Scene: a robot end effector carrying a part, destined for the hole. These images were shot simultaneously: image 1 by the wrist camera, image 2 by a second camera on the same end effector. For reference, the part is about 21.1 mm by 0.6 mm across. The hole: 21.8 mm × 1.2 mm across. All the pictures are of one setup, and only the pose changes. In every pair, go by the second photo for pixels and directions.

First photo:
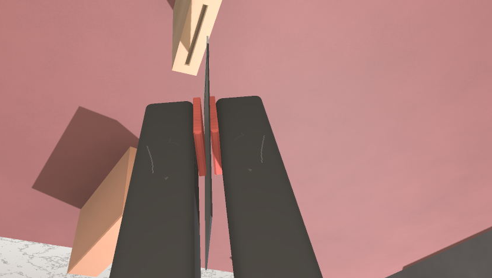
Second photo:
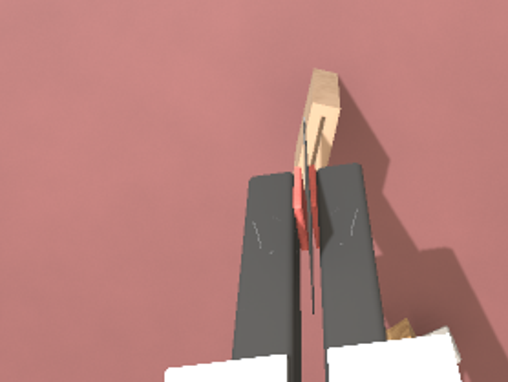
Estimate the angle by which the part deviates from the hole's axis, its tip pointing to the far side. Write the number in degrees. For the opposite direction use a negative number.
-2.1
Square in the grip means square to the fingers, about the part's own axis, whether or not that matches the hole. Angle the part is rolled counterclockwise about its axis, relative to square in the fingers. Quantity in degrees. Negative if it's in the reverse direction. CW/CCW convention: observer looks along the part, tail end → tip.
-7.0
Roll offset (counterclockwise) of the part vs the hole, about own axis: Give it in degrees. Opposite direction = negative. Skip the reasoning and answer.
13.8
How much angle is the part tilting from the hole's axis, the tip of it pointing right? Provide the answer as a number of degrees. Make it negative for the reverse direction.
-2.8
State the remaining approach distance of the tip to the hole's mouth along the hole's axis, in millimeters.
10.5 mm

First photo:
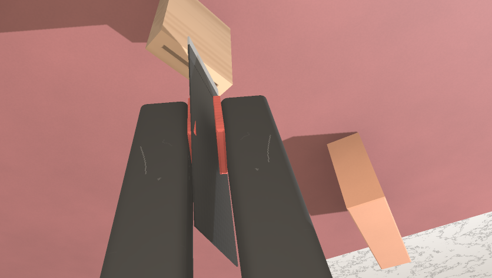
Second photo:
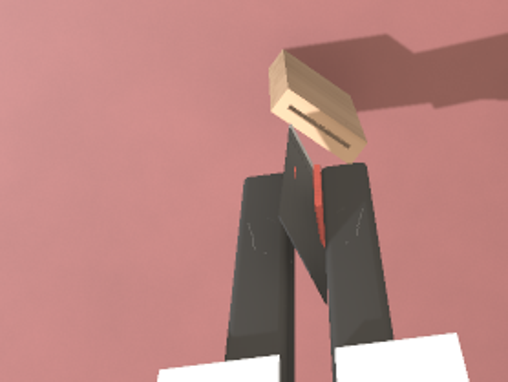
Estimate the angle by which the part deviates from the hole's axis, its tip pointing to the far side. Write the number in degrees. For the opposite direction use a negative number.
4.0
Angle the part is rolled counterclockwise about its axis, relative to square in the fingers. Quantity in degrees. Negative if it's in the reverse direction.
19.4
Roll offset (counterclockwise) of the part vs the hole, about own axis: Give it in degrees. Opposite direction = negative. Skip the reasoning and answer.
-26.1
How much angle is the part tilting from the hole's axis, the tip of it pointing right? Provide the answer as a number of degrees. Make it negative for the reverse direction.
4.2
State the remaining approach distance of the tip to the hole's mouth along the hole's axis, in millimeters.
6.6 mm

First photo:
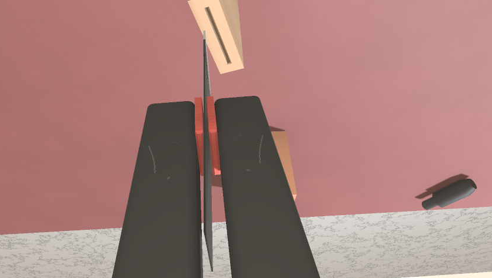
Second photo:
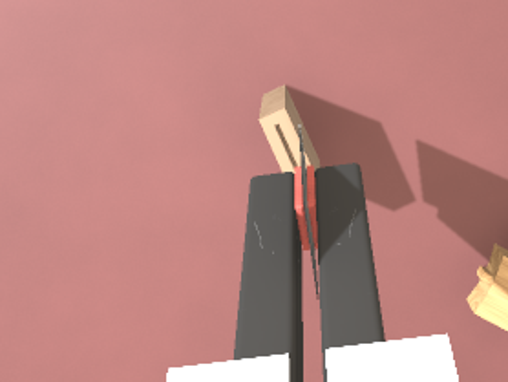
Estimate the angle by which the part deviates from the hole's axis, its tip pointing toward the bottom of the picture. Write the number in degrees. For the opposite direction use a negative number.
-2.1
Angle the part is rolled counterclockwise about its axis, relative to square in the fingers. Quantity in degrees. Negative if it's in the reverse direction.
0.0
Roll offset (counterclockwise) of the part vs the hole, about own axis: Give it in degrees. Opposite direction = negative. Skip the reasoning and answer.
-16.2
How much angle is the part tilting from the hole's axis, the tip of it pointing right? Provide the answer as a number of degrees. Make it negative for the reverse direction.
0.2
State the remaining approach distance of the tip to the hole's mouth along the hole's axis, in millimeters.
9.1 mm

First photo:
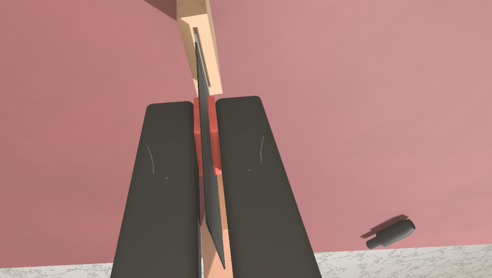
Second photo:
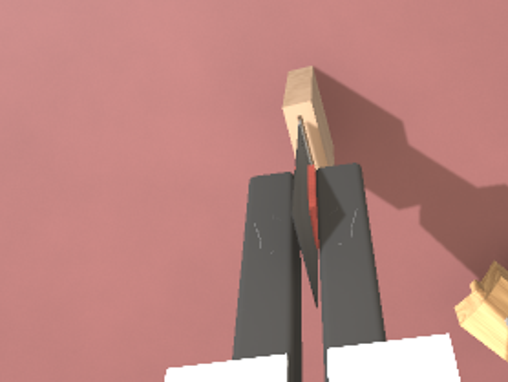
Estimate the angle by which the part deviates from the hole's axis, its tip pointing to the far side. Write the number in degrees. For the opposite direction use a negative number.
0.0
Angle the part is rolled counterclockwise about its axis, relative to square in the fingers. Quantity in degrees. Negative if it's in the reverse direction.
6.1
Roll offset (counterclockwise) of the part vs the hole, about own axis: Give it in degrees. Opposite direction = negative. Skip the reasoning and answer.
0.0
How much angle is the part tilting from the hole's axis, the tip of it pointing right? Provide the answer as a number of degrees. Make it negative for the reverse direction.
0.0
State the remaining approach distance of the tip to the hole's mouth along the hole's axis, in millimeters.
2.6 mm
